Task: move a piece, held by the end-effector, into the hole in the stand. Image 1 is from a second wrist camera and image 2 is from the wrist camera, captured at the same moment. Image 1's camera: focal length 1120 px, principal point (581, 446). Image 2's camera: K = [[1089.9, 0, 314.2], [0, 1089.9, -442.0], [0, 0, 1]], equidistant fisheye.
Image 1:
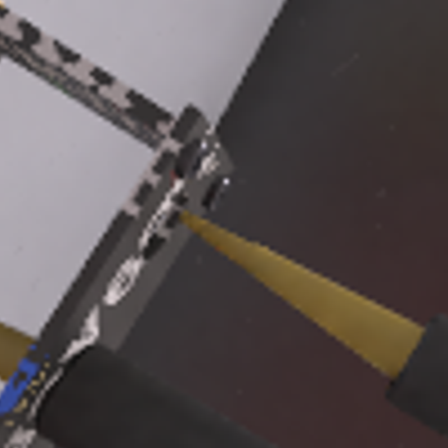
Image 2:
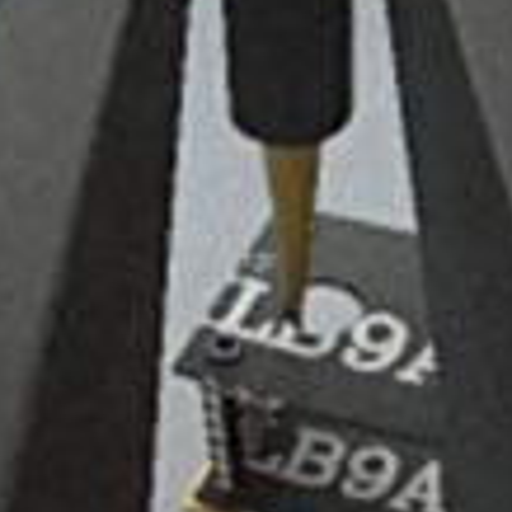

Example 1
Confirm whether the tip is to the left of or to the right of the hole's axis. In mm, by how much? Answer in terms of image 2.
3.5 mm left
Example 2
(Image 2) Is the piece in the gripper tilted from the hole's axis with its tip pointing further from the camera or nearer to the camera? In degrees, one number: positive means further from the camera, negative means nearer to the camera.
-0.9
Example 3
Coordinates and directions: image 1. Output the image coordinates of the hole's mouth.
(165, 227)
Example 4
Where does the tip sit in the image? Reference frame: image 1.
(182, 215)
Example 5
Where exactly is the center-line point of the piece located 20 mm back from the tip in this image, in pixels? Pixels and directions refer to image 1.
(306, 291)
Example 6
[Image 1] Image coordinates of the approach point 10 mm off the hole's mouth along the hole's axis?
(227, 265)
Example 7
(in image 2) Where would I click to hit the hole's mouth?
(321, 306)
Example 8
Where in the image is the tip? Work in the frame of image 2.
(297, 307)
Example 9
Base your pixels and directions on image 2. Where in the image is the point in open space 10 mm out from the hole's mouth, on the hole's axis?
(320, 262)
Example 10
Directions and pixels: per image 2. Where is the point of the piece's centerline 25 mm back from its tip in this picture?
(293, 186)
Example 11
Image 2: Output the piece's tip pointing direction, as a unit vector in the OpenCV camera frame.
[0.01, 0.99, 0.16]
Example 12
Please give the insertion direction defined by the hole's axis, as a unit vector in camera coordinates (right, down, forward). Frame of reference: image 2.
[0.01, 0.99, 0.17]
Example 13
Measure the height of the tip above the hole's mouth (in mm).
1.6
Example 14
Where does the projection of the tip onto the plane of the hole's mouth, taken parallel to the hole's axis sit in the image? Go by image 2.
(297, 313)
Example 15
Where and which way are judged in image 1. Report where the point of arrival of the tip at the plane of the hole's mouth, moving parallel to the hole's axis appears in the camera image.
(172, 208)
